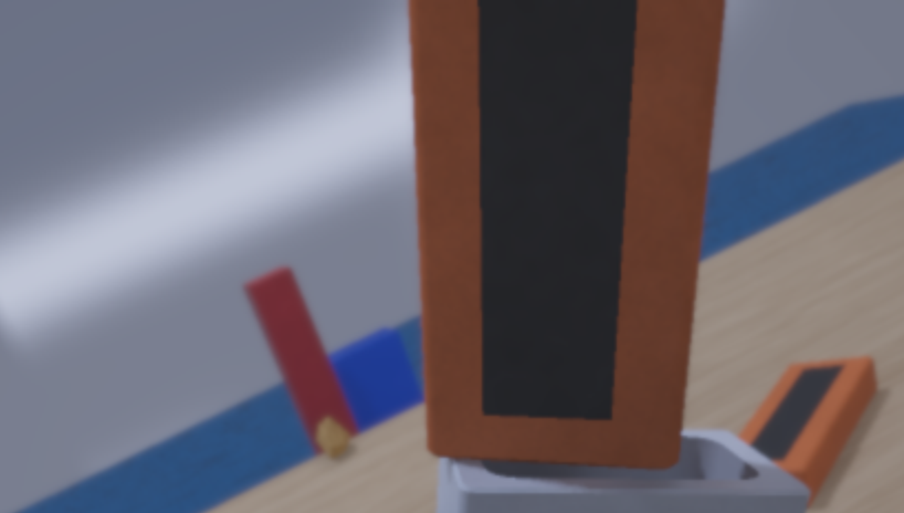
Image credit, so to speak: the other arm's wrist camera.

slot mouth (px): (607,455)
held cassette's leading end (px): (552,441)
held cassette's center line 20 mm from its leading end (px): (558,243)
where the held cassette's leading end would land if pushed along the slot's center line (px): (551,453)

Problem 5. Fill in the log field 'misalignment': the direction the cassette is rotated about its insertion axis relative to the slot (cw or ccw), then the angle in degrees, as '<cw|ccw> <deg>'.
cw 19

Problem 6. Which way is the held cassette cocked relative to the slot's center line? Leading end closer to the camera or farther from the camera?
farther

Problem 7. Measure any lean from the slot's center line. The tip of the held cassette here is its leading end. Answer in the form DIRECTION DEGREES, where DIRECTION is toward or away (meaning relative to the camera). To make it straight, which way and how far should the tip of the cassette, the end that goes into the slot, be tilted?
toward 6

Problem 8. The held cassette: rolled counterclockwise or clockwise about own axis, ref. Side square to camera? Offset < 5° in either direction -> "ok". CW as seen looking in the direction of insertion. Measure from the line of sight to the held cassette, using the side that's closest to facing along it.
clockwise

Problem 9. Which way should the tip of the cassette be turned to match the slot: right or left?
Left
